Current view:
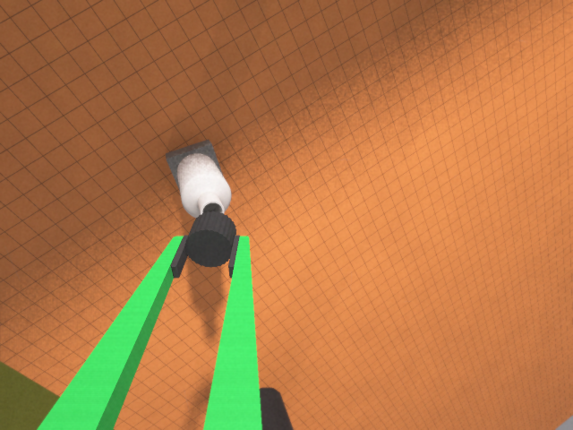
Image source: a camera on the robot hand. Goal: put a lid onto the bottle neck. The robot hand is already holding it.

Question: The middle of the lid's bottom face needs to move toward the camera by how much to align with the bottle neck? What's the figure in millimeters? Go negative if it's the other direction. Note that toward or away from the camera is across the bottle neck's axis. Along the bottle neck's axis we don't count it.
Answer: -5.7
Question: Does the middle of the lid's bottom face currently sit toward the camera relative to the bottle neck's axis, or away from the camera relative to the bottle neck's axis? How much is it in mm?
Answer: toward, 5.7 mm
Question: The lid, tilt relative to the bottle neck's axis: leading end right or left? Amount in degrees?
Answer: right, 20°
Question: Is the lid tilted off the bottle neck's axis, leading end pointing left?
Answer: no
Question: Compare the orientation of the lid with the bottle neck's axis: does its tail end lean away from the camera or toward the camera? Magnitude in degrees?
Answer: away, 4°
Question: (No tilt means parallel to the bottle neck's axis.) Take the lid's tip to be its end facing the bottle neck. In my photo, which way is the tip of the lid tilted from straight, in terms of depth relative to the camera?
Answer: Toward the camera
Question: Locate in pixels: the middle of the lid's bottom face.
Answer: [214, 229]
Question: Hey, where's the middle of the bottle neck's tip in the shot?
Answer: [212, 211]
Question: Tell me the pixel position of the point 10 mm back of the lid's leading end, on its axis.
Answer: [210, 242]
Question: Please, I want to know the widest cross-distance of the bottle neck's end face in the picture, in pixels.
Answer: 24 px
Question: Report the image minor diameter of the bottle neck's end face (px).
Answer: 22 px
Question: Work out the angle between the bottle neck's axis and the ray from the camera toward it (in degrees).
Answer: 23°
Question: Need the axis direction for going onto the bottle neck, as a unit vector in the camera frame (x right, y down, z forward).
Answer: [-0.33, -0.36, 0.88]
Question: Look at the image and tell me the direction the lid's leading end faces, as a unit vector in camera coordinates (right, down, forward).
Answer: [0.00, -0.51, 0.86]
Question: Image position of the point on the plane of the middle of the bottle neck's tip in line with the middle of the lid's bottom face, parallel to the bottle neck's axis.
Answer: [205, 204]
